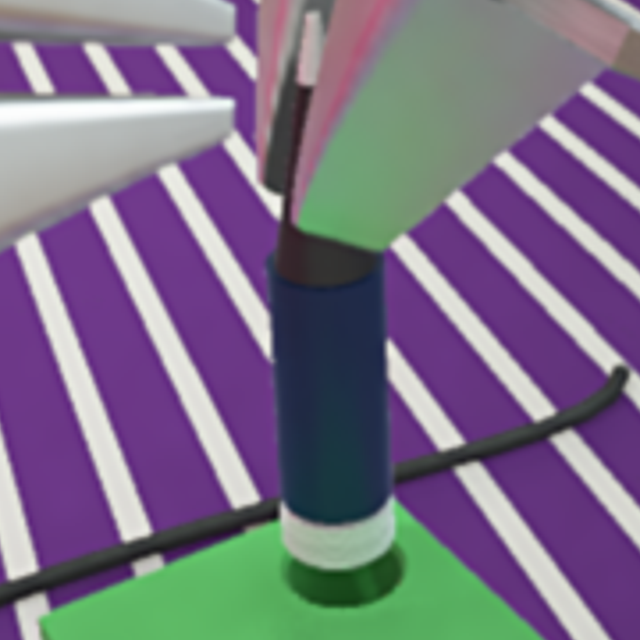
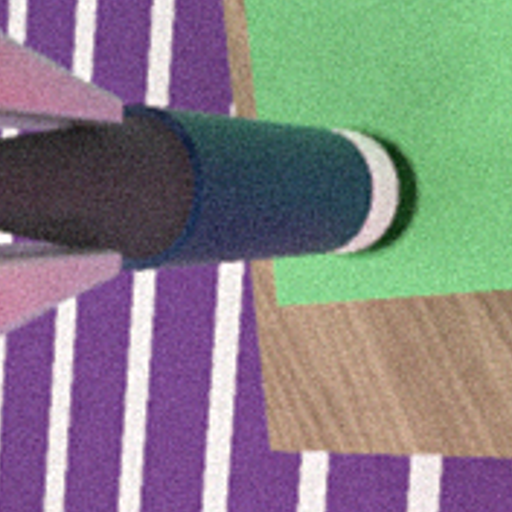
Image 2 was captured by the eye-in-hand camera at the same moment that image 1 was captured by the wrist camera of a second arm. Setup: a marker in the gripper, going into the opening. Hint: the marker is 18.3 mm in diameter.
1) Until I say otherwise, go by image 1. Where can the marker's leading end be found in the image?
x=338, y=536
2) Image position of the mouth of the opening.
x=343, y=565
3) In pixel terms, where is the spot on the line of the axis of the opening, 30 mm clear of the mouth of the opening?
x=336, y=411
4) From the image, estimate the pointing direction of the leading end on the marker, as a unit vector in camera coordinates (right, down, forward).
[0.04, 0.93, 0.37]
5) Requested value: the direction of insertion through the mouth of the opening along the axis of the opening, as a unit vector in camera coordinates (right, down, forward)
[0.04, 0.93, 0.37]
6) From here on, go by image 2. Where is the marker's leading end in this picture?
x=343, y=191
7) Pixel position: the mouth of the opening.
x=356, y=193
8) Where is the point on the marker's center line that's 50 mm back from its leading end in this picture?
x=140, y=187
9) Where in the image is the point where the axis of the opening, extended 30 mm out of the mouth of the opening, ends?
x=257, y=192
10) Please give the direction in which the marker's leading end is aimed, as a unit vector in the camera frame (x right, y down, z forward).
[0.59, 0.01, 0.81]
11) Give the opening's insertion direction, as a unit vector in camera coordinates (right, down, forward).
[0.59, 0.01, 0.81]
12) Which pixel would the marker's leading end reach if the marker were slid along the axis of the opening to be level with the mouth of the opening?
x=361, y=191
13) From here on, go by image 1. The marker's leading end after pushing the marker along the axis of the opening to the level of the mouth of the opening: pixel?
x=340, y=568
